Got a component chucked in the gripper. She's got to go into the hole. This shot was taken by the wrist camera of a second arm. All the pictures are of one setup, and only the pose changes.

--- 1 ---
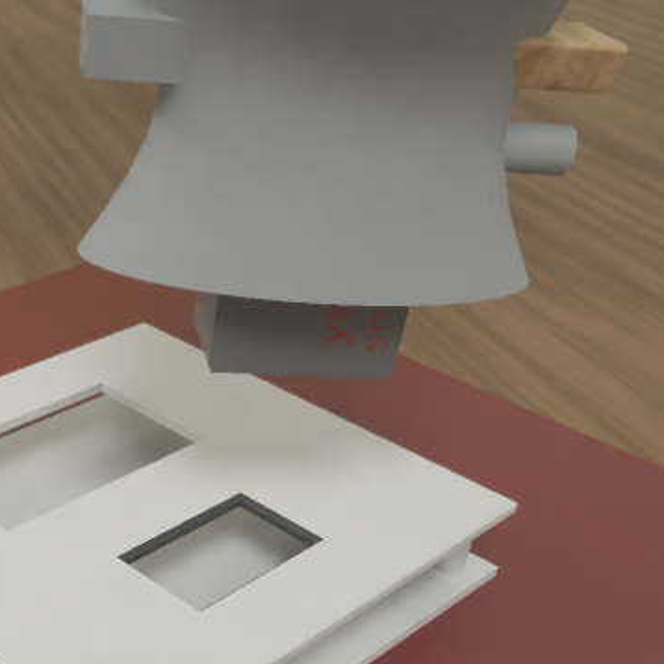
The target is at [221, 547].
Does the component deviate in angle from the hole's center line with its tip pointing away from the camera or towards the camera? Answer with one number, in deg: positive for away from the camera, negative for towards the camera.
-3
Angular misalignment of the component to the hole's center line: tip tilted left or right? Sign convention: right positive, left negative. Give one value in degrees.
-2
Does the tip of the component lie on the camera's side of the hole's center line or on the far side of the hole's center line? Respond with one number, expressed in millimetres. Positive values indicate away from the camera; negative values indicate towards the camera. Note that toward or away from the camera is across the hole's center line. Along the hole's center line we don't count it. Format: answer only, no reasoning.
7

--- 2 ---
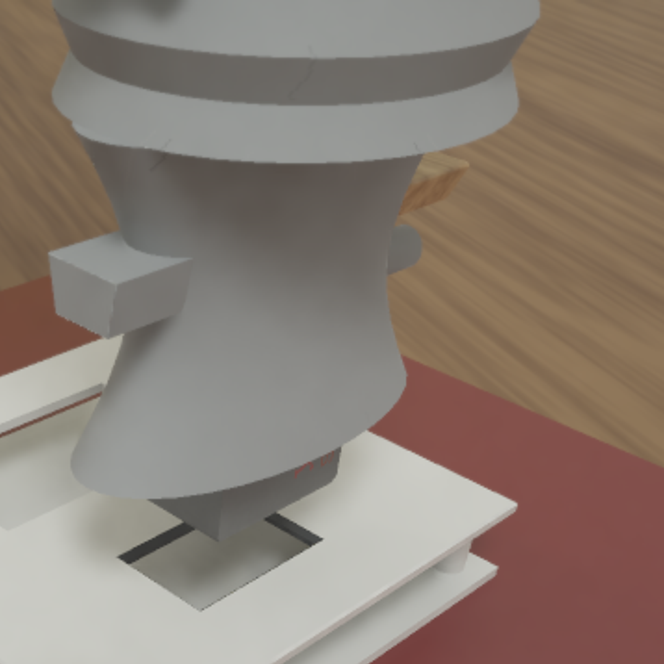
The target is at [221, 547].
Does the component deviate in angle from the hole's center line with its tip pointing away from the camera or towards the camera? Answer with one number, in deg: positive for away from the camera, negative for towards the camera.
0
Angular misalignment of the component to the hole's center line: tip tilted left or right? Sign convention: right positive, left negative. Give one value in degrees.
1
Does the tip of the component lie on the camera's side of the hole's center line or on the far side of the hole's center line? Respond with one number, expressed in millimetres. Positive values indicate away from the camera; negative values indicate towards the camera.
1

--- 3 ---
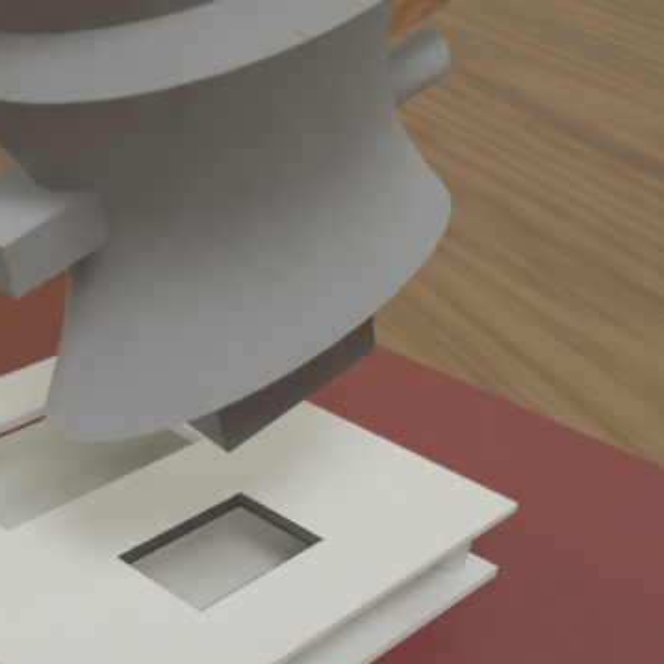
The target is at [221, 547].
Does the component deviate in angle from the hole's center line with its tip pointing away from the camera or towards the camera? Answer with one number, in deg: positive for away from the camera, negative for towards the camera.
15
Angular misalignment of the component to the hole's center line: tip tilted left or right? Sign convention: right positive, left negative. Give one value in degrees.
13
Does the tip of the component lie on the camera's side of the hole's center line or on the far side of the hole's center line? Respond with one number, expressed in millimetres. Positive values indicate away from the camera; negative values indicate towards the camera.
-3

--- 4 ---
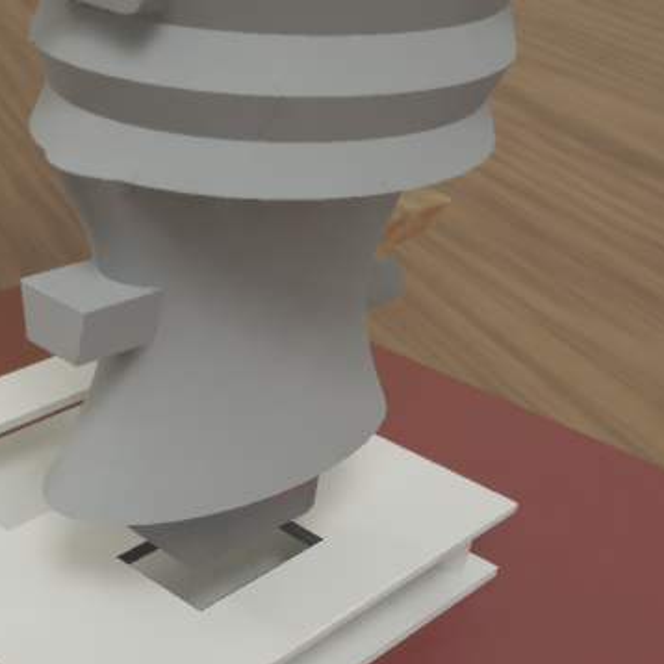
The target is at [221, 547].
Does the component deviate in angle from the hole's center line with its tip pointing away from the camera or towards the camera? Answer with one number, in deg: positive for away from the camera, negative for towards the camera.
-1
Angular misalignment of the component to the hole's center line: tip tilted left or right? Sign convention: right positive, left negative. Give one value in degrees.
0
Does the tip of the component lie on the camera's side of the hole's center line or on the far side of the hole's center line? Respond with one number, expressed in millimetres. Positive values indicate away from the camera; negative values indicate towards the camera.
-1

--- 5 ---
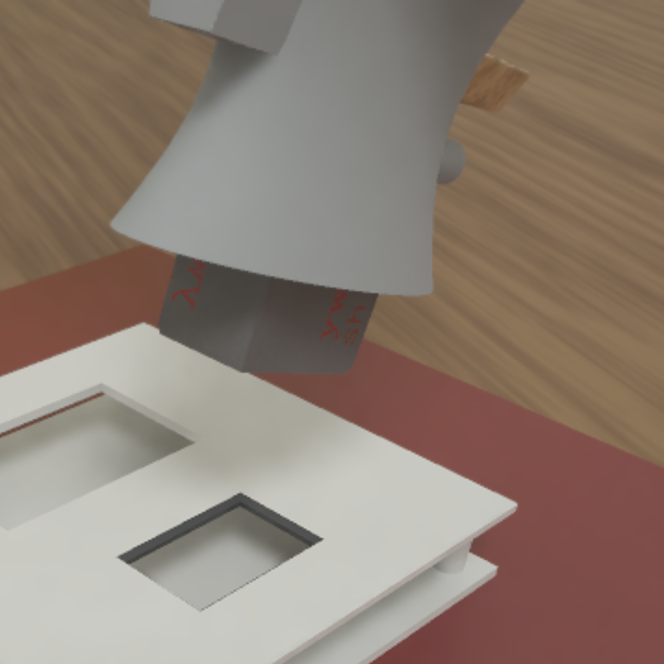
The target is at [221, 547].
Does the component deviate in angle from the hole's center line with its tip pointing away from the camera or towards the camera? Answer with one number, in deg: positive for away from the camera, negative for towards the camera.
-15
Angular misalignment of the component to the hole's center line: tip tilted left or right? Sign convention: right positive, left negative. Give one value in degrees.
-11
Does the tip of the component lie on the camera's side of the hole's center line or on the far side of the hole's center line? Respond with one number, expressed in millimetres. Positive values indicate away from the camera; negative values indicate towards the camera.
2

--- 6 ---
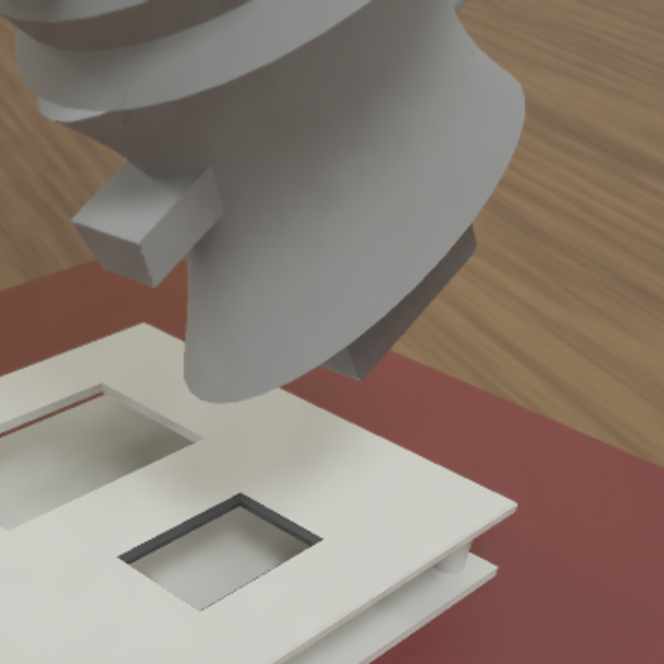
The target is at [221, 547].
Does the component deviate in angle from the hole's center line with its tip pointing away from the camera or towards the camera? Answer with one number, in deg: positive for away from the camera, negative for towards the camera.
22
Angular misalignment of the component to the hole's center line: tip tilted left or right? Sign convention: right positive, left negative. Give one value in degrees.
22
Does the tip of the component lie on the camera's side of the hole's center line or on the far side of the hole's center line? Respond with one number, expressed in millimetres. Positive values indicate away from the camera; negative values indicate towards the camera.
12

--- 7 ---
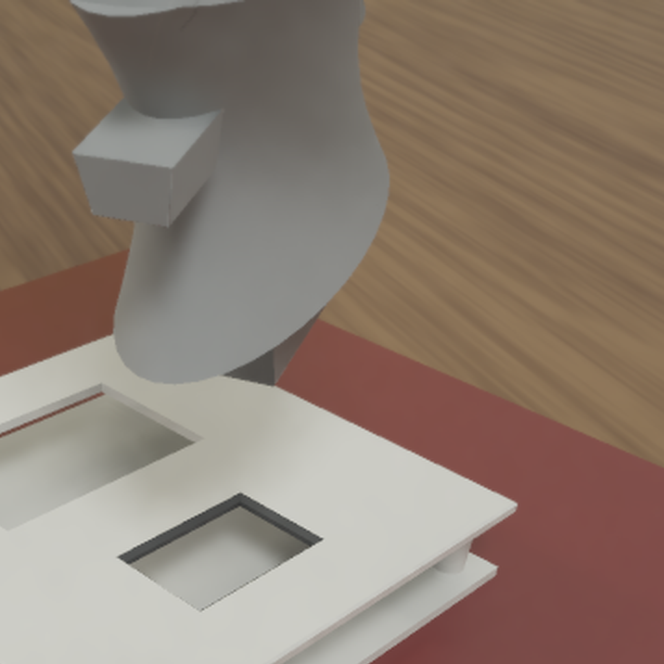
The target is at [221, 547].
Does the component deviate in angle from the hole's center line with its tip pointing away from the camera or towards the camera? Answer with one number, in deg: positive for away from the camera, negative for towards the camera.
12
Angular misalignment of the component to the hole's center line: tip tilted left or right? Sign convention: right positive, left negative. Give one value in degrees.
8
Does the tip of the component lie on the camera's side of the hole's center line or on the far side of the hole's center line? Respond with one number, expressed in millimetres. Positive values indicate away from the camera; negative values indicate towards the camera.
10

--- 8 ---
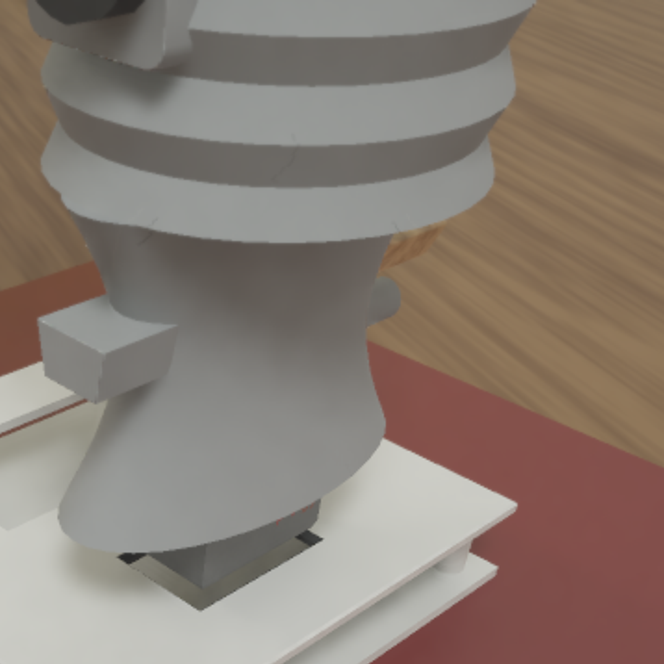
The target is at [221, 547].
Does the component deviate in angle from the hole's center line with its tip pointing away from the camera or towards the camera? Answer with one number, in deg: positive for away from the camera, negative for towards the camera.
0
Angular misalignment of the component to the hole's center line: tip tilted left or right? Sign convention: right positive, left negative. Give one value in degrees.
0
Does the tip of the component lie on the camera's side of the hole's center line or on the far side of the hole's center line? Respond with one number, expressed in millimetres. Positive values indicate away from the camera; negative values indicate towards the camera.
0
